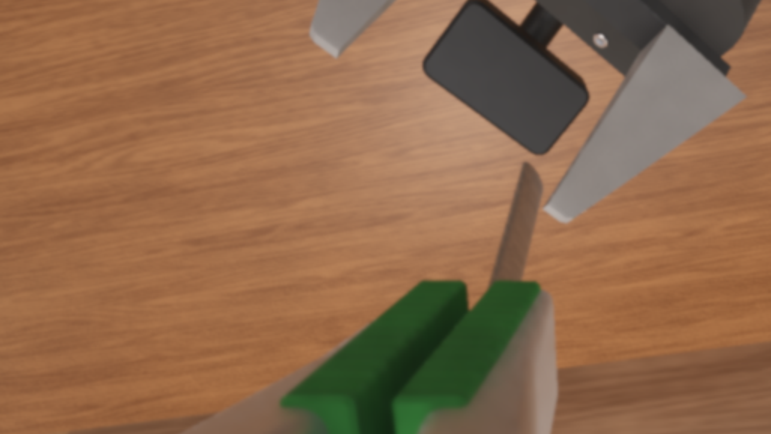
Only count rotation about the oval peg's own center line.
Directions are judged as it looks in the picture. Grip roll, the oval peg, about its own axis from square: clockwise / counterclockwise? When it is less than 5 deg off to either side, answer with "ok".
counterclockwise

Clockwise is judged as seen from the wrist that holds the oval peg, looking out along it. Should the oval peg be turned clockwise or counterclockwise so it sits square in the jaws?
clockwise

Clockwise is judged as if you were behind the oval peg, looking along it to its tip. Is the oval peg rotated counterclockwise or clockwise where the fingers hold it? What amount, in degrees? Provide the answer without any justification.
15 deg counterclockwise
